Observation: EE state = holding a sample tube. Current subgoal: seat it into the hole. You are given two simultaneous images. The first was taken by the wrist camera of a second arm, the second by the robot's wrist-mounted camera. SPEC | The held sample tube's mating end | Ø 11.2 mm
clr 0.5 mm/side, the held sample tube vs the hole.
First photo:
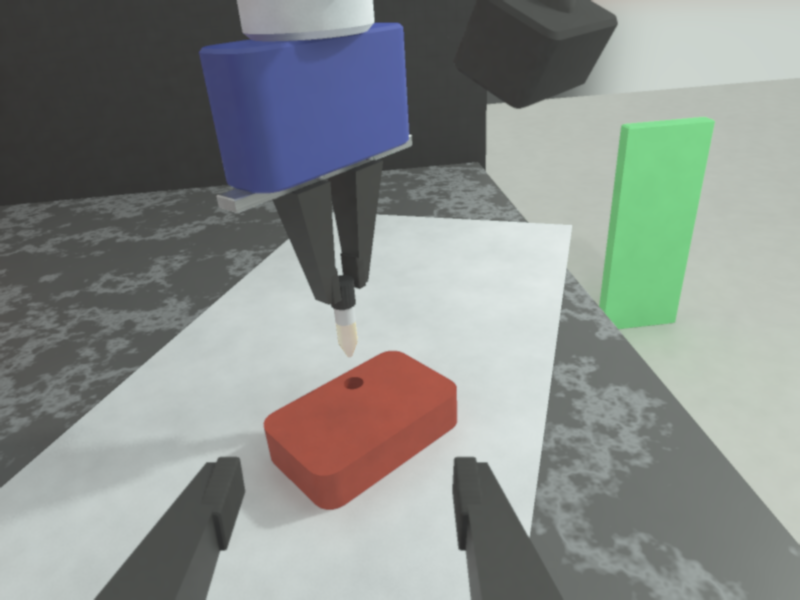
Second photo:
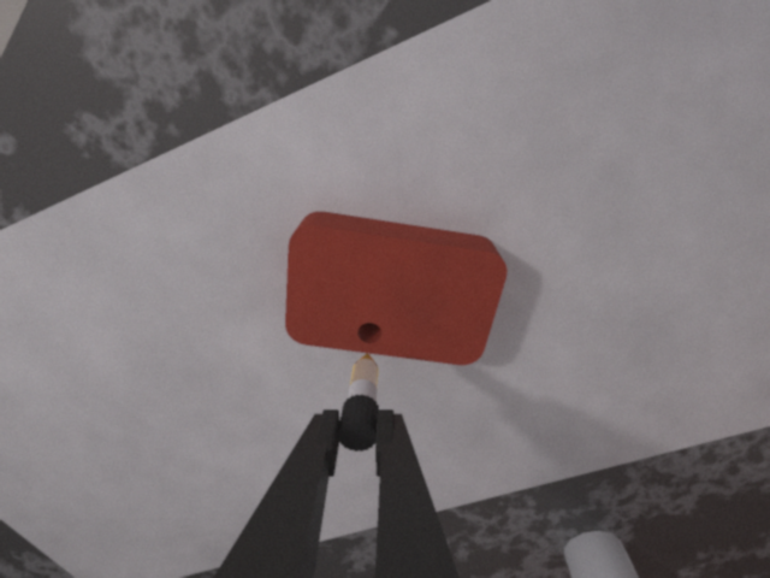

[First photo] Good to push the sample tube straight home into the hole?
Yes. It's lined up and straight, so push it straight in.
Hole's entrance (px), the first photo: x=353, y=383
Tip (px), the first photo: x=349, y=356
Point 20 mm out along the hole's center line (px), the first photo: x=350, y=355
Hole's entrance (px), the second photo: x=369, y=333
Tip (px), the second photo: x=367, y=356
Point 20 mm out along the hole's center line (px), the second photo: x=367, y=356
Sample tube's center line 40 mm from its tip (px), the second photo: x=359, y=418
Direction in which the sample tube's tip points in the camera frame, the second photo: [0.01, -0.45, 0.89]
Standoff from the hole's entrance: 19 mm
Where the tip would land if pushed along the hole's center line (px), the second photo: x=369, y=333
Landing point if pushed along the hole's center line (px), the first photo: x=353, y=382
